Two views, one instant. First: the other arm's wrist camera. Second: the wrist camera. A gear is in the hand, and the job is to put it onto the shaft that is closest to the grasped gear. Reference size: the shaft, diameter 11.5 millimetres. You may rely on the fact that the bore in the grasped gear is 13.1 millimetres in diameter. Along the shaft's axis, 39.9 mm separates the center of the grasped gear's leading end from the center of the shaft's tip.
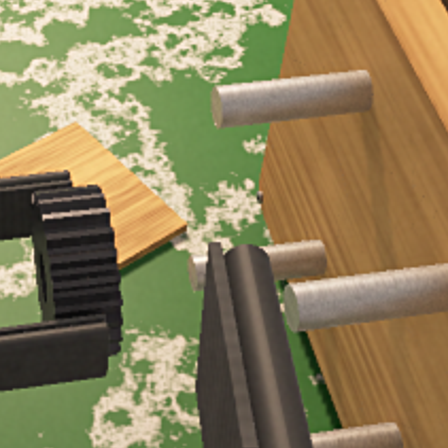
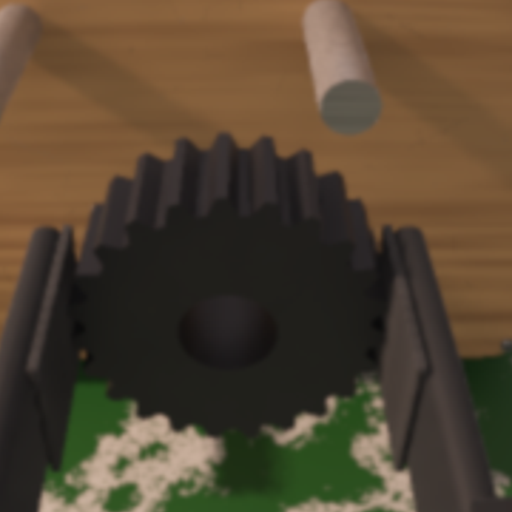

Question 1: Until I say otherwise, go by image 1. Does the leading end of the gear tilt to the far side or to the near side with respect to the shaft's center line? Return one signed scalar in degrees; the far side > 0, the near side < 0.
-0.4
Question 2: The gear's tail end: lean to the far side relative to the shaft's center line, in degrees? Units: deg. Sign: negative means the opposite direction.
0.4
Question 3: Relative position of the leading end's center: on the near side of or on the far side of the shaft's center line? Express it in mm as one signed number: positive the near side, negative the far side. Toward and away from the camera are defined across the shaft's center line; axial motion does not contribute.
-16.7
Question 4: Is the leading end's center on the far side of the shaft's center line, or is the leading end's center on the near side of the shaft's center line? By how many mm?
Far side, 16.7 mm
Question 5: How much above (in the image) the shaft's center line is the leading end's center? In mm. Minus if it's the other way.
14.9
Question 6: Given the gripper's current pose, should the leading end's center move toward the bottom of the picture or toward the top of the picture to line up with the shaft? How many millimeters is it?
Down, 14.9 mm
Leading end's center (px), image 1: (106, 269)
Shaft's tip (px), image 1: (291, 308)
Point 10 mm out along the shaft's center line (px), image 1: (250, 313)
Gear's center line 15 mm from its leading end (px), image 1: (46, 277)
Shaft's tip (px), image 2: (350, 107)
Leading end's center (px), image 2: (229, 260)
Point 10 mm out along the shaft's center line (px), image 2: (357, 134)
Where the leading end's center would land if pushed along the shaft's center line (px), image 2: (230, 126)
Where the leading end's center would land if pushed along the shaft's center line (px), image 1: (263, 250)
